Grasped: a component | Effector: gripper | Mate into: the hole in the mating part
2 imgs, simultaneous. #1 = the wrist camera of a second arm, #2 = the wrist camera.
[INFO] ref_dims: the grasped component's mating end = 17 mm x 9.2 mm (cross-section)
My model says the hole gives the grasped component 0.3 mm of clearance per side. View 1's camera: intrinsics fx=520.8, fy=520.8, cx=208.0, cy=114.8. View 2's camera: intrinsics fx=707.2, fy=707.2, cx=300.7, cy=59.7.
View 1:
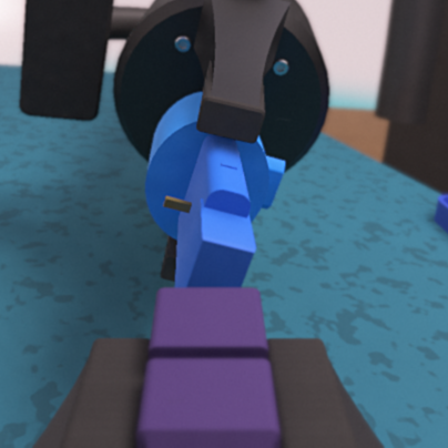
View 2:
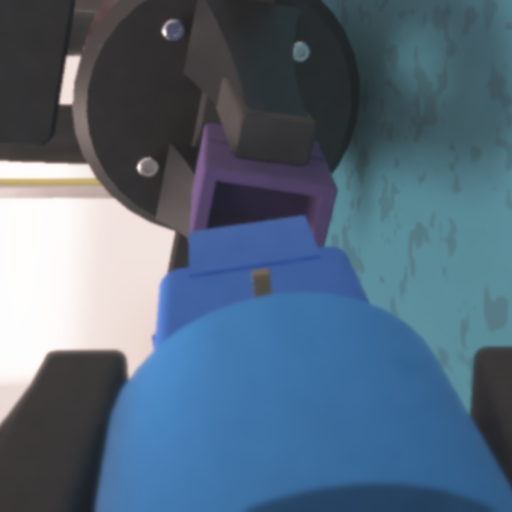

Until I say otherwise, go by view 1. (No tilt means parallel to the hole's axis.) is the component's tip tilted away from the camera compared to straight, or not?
no
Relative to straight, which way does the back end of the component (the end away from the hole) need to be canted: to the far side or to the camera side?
Camera side
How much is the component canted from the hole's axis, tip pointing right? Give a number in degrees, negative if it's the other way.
2
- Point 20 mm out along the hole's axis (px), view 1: (208, 265)
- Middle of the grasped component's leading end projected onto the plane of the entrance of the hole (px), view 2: (247, 219)
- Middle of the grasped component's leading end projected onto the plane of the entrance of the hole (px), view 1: (214, 334)
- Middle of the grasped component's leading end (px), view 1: (214, 287)
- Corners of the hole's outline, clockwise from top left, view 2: (215, 180), (322, 197), (309, 252), (204, 236)
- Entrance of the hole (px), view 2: (263, 216)
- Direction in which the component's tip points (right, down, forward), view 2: [-0.15, -0.19, 0.97]
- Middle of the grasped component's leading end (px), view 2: (250, 251)
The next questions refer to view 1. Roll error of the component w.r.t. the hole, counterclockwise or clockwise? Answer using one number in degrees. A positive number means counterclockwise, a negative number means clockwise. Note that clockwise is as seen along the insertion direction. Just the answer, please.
17
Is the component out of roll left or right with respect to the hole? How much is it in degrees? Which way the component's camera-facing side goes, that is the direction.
Right, 17°
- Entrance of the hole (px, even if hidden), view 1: (208, 348)
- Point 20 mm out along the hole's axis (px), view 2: (273, 280)
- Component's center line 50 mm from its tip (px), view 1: (205, 164)
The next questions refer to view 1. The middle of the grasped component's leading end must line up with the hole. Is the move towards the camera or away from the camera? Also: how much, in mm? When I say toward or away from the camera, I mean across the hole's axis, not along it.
Away, 2.5 mm
